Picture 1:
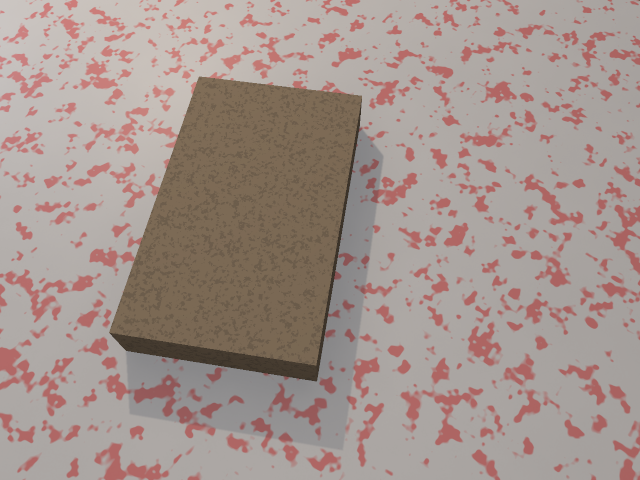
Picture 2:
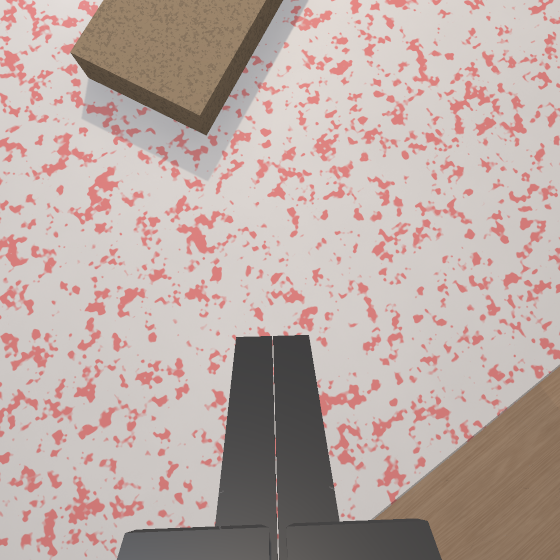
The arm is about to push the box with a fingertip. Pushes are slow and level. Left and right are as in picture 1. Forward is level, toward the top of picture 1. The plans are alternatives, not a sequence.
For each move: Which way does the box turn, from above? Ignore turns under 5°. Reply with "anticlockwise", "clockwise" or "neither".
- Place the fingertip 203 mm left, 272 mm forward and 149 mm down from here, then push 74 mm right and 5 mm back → clockwise
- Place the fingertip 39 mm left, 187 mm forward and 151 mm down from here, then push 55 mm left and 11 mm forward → neither
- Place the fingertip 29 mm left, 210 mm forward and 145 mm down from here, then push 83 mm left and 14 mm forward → anticlockwise
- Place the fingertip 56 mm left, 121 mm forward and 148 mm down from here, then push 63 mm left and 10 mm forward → clockwise
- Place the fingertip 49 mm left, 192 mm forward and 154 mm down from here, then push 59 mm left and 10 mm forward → neither
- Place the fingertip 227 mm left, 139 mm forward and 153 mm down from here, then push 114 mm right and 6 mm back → anticlockwise
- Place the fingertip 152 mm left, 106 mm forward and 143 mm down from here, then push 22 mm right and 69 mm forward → neither
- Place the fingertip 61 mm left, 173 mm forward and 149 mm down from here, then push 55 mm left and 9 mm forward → clockwise
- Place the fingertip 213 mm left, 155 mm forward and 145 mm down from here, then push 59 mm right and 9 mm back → anticlockwise
